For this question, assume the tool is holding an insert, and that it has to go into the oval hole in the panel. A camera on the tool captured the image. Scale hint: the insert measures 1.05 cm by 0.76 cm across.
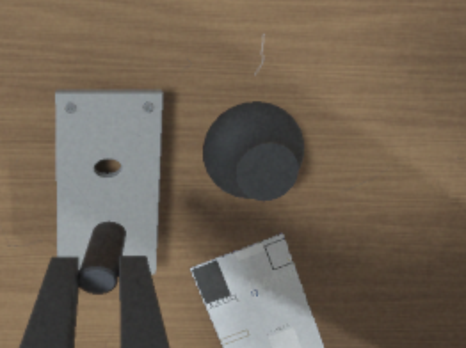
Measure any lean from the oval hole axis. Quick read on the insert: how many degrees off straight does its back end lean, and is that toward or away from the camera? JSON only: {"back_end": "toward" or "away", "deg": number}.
{"back_end": "toward", "deg": 11}
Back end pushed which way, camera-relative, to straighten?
Away from the camera.
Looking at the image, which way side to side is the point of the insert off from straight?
Right
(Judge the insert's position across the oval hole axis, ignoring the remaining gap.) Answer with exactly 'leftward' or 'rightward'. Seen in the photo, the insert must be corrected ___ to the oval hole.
rightward
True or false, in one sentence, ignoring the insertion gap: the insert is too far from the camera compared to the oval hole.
False, it is not too far from the camera.
